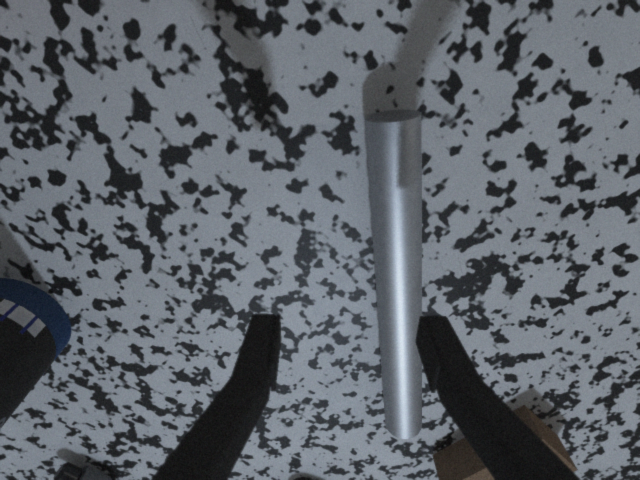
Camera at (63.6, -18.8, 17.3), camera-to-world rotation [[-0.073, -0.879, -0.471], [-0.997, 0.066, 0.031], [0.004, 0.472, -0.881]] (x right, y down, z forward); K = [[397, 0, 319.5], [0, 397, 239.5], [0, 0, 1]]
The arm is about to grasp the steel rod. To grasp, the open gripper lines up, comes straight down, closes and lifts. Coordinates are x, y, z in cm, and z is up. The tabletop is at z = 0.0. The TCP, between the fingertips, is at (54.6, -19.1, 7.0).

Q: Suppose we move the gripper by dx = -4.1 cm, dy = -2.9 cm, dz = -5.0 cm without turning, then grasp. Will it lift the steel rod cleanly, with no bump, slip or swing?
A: No.
